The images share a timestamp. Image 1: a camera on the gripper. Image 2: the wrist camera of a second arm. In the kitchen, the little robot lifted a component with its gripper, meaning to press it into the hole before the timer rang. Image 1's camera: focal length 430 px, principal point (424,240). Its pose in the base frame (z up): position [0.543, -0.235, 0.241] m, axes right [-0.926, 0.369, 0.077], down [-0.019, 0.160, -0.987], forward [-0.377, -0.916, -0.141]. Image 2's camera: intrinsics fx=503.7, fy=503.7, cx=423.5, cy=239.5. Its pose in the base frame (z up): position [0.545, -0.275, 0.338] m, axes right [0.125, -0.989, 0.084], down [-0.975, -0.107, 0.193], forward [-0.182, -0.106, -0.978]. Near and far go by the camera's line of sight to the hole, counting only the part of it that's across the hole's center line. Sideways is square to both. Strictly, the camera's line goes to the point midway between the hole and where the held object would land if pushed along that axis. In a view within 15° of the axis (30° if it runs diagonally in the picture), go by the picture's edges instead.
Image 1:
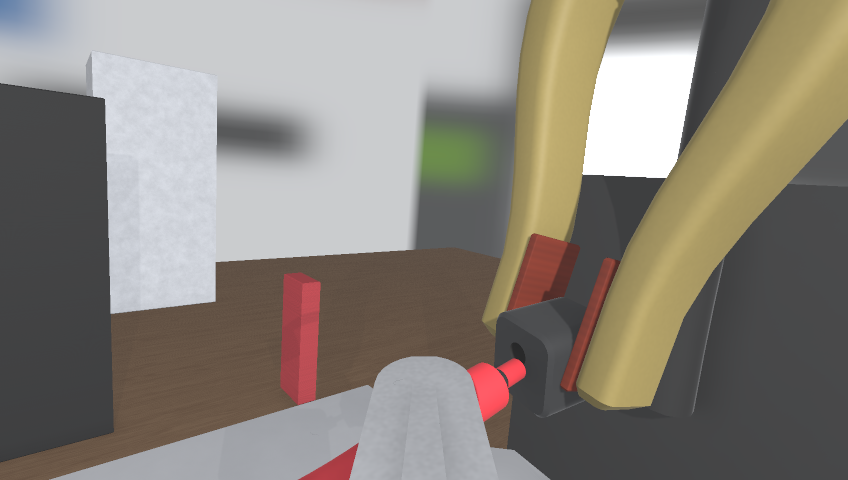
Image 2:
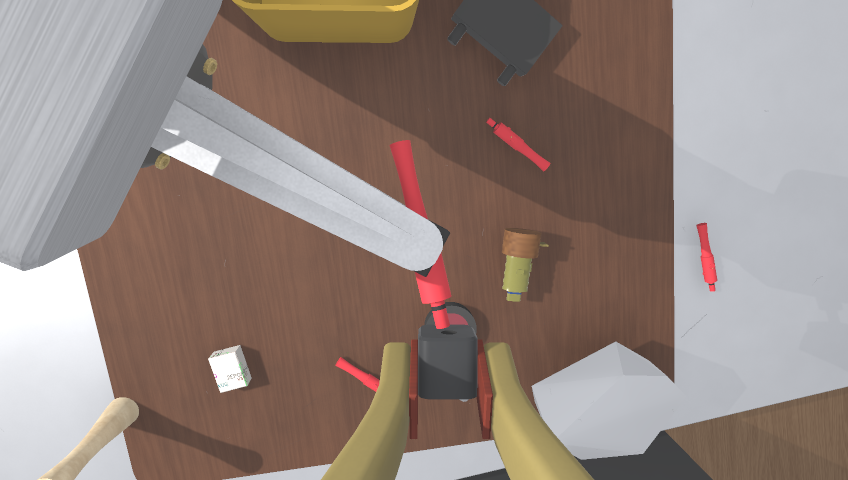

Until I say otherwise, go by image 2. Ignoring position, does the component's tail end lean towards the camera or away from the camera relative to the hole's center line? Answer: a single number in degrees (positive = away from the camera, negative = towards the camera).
0

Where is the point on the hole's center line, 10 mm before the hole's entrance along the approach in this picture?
(449,295)

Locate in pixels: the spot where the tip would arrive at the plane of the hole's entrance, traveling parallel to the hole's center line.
(443,330)

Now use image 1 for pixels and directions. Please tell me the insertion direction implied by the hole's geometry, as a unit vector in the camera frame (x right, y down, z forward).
[0.88, -0.13, 0.46]

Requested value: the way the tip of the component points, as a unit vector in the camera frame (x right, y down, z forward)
[0.75, -0.20, 0.63]

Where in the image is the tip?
(517,368)

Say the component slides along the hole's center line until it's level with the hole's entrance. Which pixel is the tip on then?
(522,366)

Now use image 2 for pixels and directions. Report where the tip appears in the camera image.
(443,326)

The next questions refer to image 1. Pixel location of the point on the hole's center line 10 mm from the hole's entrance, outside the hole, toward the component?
(472,368)

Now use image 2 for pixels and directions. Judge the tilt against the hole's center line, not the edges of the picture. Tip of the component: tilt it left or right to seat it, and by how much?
Left by 13°

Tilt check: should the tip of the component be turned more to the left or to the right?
left

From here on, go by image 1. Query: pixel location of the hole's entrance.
(517,354)

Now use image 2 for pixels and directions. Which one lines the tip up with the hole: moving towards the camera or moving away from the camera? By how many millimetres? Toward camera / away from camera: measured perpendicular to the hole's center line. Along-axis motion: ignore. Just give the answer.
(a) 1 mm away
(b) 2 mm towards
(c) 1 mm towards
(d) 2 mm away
b

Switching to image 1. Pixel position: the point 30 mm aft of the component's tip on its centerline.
(385,451)

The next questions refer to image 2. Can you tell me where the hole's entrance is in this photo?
(449,332)

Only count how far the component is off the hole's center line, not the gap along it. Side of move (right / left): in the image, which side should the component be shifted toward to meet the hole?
Right

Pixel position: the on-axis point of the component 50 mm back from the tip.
(400,147)

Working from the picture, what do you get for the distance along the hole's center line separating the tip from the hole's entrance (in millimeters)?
1 mm
